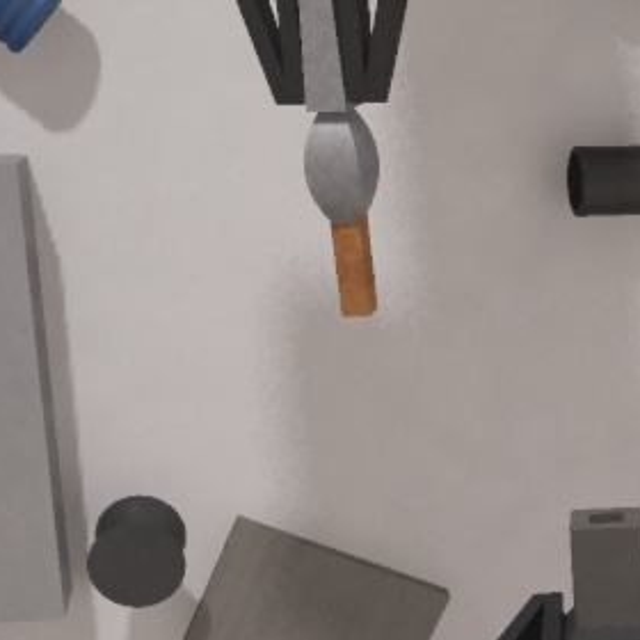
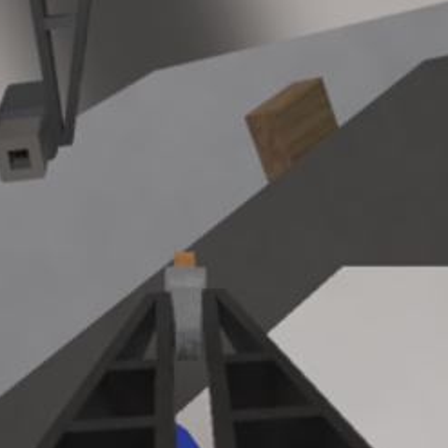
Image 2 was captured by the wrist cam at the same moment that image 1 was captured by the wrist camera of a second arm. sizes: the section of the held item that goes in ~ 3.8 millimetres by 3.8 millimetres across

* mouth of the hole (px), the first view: [606, 518]
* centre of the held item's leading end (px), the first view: [360, 312]
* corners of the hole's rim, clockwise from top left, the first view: [589, 514], [623, 512], [624, 522], [589, 523]
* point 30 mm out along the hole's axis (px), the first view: [595, 274]
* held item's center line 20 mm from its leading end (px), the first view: [341, 154]
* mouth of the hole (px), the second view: [19, 159]
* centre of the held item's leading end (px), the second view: [183, 261]
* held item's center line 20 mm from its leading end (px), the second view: [185, 296]
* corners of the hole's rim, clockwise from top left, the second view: [7, 150], [28, 148], [31, 168], [10, 170]
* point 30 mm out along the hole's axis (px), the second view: [2, 219]
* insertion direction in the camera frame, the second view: [-0.06, -0.45, 0.89]
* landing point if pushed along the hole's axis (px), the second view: [178, 208]
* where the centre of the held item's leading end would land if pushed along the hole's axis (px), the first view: [378, 498]
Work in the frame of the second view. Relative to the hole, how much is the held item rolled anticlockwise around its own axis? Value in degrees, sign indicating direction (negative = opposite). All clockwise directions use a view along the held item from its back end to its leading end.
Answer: -8
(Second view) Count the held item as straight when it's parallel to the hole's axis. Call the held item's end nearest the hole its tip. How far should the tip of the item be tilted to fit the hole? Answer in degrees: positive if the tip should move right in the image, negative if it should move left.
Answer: -3°
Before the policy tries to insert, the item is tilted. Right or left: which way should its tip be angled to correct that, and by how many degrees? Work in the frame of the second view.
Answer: Left, 3 degrees
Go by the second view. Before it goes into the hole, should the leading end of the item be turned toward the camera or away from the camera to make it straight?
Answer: toward
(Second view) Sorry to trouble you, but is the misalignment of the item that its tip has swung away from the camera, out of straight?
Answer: Yes
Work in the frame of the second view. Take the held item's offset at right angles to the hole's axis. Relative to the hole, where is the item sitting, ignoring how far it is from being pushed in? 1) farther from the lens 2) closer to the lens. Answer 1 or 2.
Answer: 1
